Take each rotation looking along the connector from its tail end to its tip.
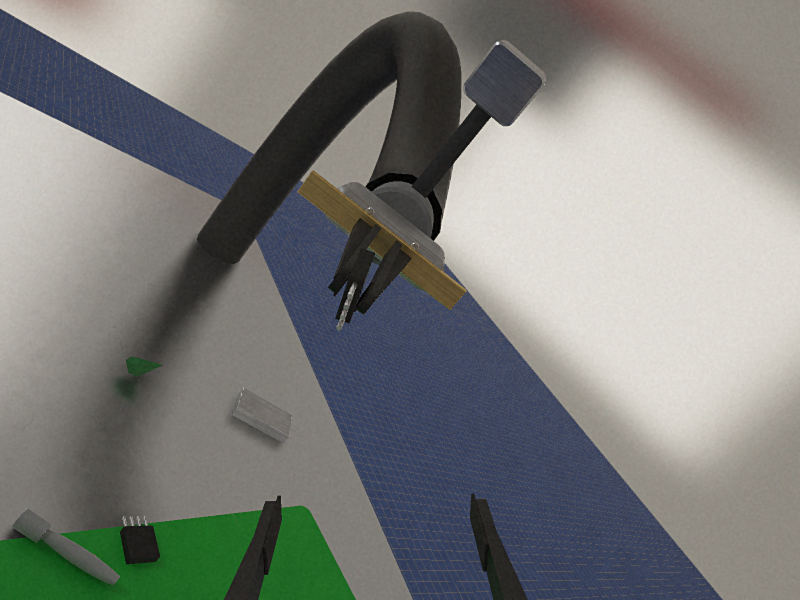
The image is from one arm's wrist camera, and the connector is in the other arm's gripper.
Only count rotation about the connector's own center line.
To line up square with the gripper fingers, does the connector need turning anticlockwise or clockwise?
anticlockwise
